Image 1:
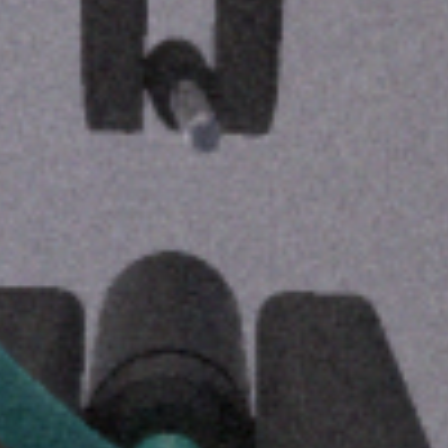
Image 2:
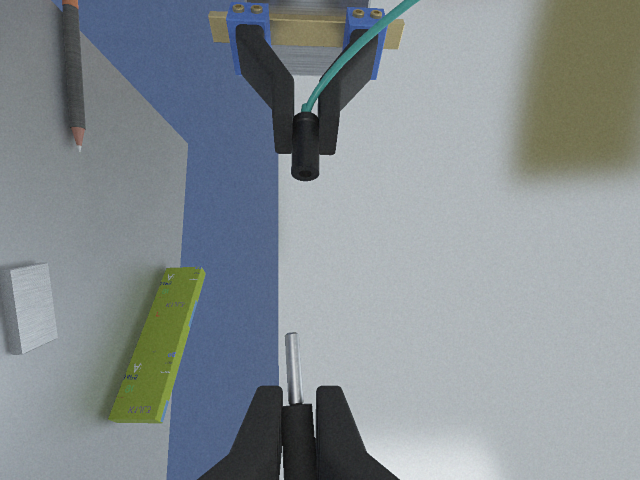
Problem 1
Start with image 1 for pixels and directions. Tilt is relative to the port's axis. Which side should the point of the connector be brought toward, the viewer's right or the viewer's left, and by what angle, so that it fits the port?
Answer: The viewer's left, 5°
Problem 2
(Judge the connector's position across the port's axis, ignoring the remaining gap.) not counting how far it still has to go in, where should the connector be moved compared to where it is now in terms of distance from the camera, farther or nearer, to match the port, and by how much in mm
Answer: farther, 1.8 mm
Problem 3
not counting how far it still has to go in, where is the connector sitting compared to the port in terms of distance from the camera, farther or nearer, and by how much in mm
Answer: nearer, 1.8 mm
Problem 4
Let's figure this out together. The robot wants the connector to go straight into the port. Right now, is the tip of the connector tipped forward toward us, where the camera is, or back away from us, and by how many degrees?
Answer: Back away from us, 3 degrees.
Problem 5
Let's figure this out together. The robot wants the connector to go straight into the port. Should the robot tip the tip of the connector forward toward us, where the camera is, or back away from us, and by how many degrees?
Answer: Forward toward us, 3 degrees.
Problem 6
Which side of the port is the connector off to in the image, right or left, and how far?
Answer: Right, 3.4 mm
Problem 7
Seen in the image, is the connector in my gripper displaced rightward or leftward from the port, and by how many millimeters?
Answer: Rightward, 3.4 mm
